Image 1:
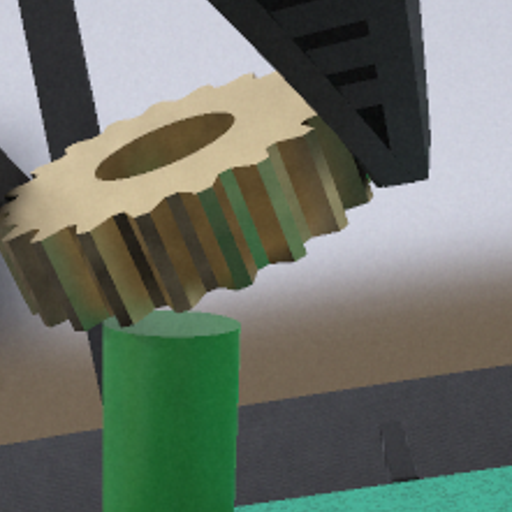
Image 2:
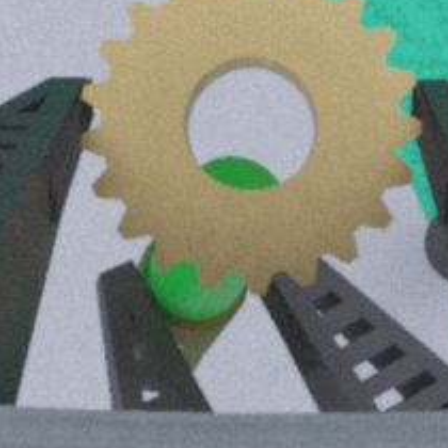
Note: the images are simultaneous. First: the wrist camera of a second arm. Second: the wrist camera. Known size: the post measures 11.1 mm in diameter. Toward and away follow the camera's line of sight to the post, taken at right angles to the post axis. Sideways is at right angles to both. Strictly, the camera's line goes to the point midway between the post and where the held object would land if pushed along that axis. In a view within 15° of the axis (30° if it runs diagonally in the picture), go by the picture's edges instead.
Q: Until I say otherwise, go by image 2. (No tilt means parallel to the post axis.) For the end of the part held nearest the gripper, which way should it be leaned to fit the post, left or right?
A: right
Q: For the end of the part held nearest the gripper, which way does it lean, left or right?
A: left
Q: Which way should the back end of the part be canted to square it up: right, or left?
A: It should be canted right.
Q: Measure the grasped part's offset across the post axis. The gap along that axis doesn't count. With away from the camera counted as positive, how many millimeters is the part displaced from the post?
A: 4.3 mm
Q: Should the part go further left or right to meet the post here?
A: right
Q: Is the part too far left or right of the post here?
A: left
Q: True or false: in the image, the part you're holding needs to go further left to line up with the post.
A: False
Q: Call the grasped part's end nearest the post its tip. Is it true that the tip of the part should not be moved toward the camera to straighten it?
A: No
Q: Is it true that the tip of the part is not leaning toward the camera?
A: Yes
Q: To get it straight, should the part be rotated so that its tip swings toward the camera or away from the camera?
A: Toward the camera
